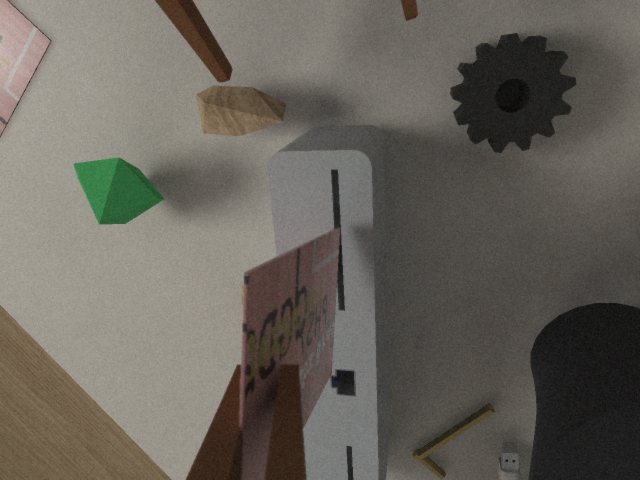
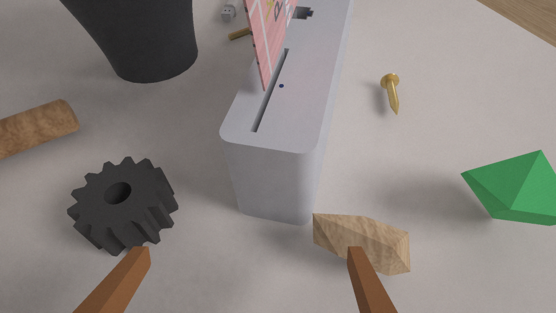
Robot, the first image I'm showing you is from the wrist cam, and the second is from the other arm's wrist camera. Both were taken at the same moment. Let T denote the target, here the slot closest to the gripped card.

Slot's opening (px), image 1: (338, 244)
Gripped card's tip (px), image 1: (334, 301)
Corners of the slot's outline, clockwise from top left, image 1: (330, 169), (338, 169), (345, 310), (338, 310)
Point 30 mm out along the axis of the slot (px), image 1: (321, 282)
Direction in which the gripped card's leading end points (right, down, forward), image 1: [0.23, -0.11, 0.97]
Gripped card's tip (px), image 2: (282, 40)
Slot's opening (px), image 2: (272, 85)
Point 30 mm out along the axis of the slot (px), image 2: (267, 15)
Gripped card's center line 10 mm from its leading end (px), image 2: (280, 22)
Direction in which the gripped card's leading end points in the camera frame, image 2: [0.08, 0.40, 0.91]
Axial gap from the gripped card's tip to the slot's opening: 9.7 mm
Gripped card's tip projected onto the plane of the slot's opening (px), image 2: (283, 60)
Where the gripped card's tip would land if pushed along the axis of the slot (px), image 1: (339, 288)
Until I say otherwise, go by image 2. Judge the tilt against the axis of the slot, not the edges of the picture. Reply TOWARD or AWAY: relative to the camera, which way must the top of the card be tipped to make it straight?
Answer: AWAY
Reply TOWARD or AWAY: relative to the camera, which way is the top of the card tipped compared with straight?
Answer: TOWARD
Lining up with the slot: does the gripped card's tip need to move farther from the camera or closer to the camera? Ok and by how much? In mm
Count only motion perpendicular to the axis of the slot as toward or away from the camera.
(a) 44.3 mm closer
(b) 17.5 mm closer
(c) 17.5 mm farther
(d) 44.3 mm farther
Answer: b
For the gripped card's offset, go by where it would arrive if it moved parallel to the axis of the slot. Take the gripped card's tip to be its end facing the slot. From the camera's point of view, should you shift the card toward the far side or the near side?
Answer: The near side
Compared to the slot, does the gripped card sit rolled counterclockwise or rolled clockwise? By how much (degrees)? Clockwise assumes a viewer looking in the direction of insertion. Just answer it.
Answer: 3 degrees clockwise
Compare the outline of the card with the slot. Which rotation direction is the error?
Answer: Clockwise
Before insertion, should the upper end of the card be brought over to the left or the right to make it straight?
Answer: right
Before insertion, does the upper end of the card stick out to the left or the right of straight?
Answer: left
